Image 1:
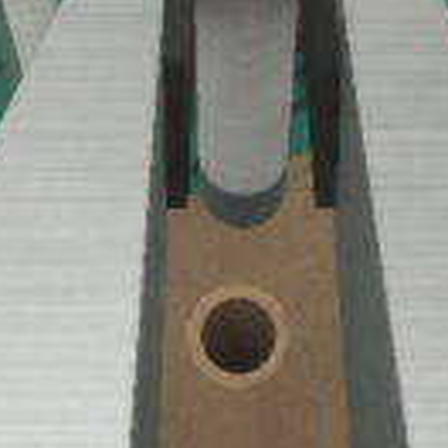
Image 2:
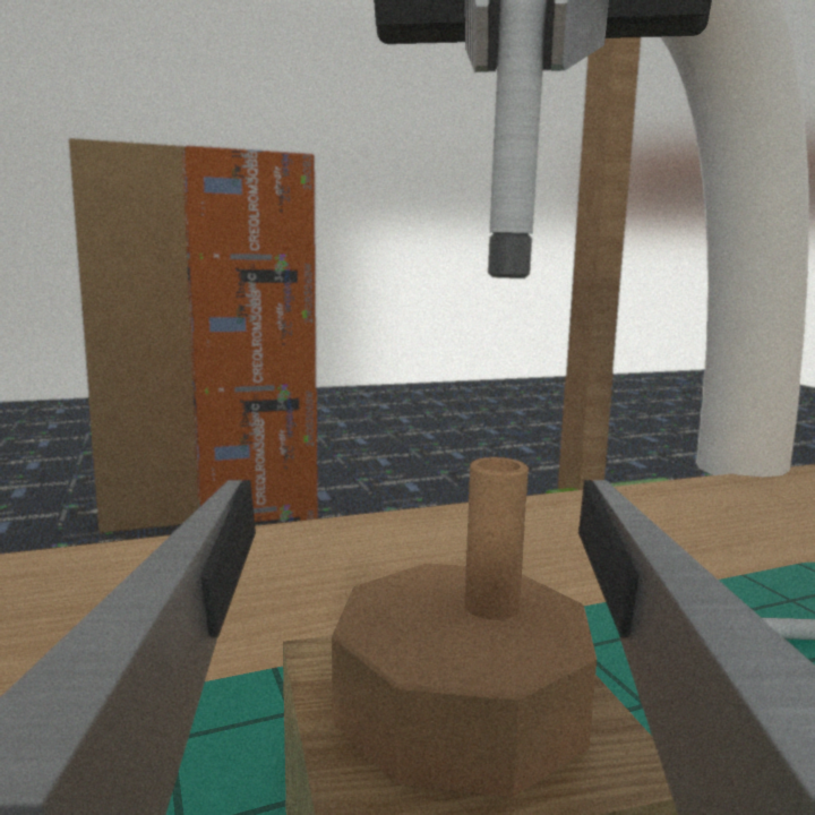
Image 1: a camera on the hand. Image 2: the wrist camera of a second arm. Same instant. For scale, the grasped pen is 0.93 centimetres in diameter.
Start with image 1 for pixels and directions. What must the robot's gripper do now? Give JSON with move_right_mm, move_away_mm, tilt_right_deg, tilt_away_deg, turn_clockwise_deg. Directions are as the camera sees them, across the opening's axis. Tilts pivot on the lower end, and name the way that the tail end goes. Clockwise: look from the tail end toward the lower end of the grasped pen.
{"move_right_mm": 0.0, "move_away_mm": -0.1, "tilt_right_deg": 0, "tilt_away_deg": 0, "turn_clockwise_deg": 0}
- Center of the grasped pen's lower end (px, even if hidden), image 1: (242, 191)
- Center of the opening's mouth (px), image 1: (238, 335)
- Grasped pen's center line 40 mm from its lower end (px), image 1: (246, 1)
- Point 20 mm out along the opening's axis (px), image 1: (240, 273)
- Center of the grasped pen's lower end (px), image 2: (508, 278)
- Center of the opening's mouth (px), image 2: (499, 465)
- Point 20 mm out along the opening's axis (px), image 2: (503, 380)
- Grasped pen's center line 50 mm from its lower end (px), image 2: (522, 28)
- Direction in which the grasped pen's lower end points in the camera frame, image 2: [-0.03, 0.98, 0.21]
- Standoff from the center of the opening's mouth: 42.7 mm
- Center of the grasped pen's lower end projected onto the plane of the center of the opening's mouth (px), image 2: (499, 465)
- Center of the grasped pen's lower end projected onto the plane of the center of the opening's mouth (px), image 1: (238, 334)
